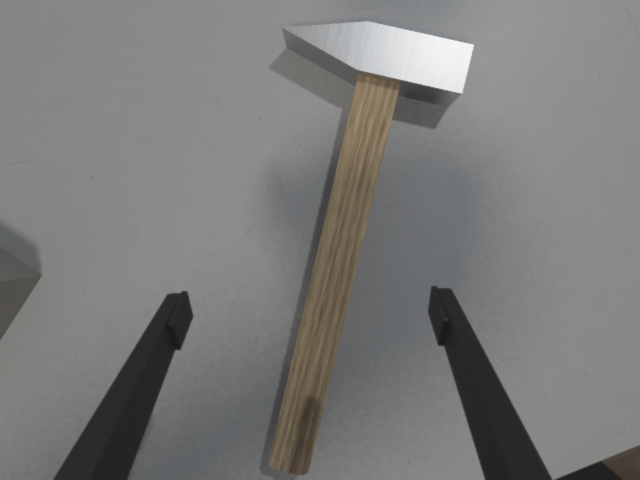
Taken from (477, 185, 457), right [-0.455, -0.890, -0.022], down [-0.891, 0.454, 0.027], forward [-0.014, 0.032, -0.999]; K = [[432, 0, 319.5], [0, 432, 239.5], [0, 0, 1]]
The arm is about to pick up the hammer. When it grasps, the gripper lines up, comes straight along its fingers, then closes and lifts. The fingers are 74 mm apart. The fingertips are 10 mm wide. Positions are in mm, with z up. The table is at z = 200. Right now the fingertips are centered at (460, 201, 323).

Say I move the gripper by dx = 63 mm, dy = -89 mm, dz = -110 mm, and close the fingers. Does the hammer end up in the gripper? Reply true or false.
true
